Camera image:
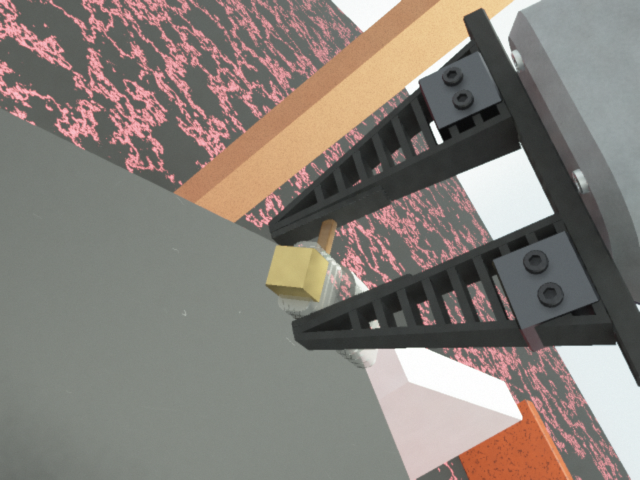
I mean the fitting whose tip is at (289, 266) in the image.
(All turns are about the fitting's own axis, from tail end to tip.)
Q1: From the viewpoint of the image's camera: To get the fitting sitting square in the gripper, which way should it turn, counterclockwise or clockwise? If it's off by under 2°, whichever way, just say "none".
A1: counterclockwise

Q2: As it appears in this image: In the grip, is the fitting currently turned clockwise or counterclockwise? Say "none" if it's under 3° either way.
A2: clockwise
